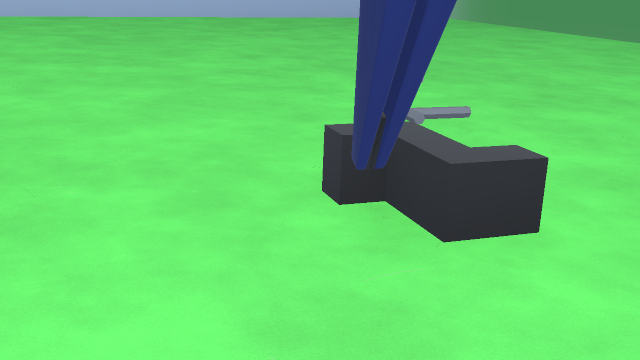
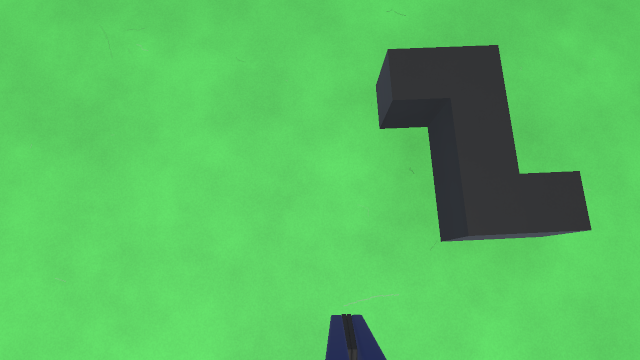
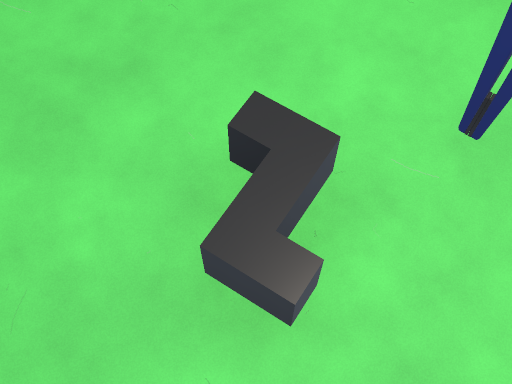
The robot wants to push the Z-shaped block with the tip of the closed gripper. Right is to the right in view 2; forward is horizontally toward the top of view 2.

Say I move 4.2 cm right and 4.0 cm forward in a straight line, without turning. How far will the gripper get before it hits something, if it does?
All the way
